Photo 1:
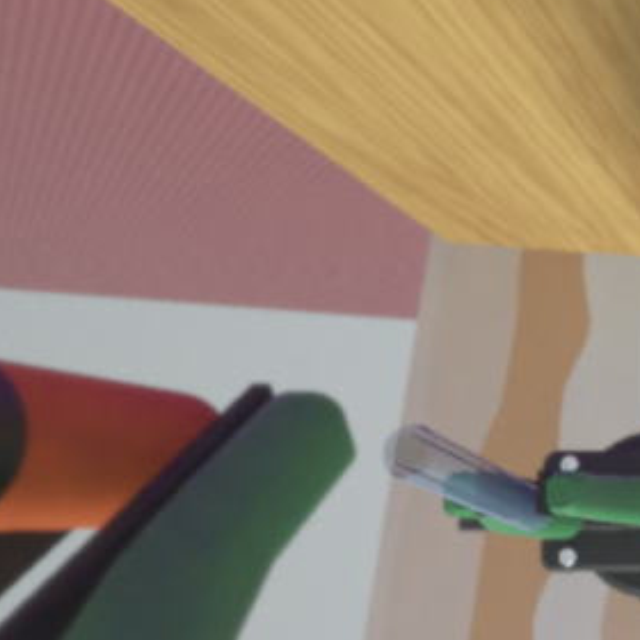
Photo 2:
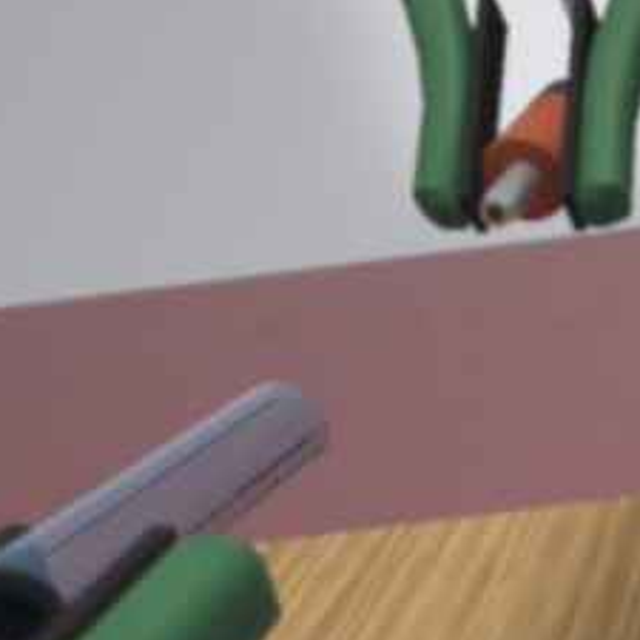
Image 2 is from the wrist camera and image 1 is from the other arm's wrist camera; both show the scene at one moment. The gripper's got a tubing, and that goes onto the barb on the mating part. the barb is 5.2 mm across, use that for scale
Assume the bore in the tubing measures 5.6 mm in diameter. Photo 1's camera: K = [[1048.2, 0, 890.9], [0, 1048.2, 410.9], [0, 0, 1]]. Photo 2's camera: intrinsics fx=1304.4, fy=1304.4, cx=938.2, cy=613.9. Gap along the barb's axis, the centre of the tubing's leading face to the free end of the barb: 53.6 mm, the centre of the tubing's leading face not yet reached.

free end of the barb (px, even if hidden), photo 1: (269, 467)
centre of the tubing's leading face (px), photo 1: (409, 451)
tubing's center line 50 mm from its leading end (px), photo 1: (530, 508)
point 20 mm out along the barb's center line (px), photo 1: (360, 474)
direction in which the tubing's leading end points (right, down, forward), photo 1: [-0.06, -0.28, -0.96]
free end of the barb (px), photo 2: (495, 214)
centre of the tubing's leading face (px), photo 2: (286, 423)
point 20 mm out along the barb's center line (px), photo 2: (453, 264)
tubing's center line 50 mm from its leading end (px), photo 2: (24, 616)
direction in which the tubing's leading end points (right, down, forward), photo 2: [-0.07, -0.41, 0.91]
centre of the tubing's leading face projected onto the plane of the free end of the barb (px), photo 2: (436, 252)
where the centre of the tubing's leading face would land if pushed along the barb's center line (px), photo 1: (188, 420)

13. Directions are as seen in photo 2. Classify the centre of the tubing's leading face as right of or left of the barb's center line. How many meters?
left, 0.009 m

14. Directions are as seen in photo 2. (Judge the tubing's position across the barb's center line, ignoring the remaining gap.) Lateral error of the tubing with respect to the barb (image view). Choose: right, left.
Left

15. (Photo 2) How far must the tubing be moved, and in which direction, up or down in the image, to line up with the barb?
5 mm up

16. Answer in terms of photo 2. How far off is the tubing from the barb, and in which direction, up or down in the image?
5 mm down

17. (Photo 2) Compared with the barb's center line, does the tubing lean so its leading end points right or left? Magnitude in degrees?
left, 3°

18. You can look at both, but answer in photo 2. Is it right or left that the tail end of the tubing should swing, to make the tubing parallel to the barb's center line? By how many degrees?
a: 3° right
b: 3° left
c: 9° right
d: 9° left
b

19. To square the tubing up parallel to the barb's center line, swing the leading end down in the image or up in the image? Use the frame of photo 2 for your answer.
up

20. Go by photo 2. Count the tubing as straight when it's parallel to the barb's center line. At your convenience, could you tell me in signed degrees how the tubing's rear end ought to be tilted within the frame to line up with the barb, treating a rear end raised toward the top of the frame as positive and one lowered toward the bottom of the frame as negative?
-10°

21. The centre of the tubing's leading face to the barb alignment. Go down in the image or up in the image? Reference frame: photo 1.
down

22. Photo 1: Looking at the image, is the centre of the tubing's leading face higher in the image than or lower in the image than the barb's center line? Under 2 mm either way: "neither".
higher
